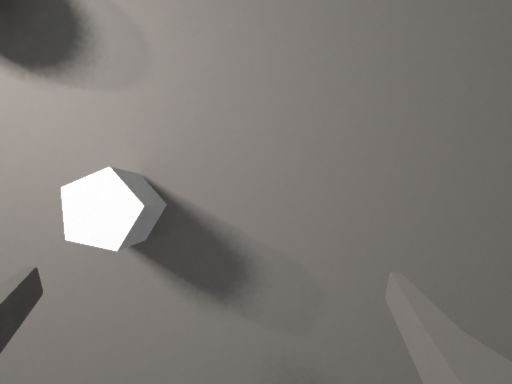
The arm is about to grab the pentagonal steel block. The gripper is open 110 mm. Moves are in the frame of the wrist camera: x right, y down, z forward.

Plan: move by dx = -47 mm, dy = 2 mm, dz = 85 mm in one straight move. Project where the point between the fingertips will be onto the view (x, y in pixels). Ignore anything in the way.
(145, 249)

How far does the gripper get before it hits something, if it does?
About 86 mm
